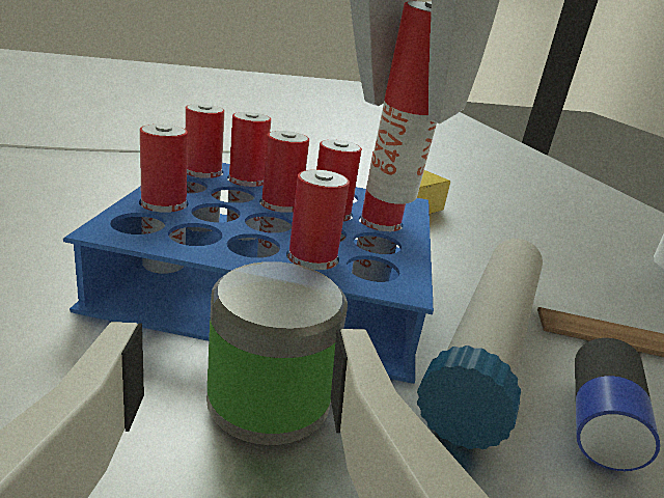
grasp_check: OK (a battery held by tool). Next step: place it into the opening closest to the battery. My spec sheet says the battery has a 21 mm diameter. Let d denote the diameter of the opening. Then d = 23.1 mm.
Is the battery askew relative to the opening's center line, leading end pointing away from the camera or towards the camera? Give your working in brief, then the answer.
If it were straight, the battery would be seen about 71° from end-on
It's seen about 64° from end-on
Its top leans 71 - 64 = 7° towards the camera, so its leading end points away from the camera
So: Away
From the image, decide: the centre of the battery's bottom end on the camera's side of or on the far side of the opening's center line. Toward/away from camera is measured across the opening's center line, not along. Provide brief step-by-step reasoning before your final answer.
Leading end at (391, 191), opening at (373, 268)
Gap along the axis ≈ 33.7 mm
Pushed straight in, it lands at (377, 264)
Its miss has a component of 4.9 px away from the camera
Scale that way ≈ 1.06 px/mm
Offset = 4.9 / 1.06 = 4.6 mm
So: Far side
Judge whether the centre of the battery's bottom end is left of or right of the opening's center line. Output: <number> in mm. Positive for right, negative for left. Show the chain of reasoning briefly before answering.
Leading end at (391, 191), opening at (373, 268)
Gap along the axis ≈ 33.7 mm
Pushed straight in, it lands at (377, 264)
Its miss has a component of 3.2 px right
Scale that way ≈ 2.33 px/mm
Offset = 3.2 / 2.33 = 1.4 mm
So: +1.4
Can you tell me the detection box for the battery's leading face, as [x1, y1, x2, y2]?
[366, 179, 416, 204]
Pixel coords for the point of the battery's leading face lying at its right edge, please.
(416, 197)
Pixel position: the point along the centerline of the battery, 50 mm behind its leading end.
(420, 68)
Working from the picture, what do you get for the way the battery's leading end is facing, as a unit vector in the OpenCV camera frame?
[-0.15, 0.82, 0.55]
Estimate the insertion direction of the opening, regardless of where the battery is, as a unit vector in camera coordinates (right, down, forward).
[-0.14, 0.89, 0.44]
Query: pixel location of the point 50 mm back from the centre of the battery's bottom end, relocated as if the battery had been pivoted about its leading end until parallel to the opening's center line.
(416, 64)
